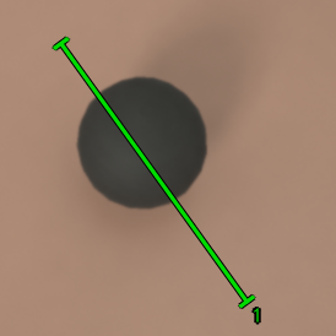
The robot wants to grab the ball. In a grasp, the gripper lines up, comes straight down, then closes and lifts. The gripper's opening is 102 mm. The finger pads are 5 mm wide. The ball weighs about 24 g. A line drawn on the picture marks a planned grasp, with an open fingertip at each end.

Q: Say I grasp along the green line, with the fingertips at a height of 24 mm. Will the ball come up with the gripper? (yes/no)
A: yes
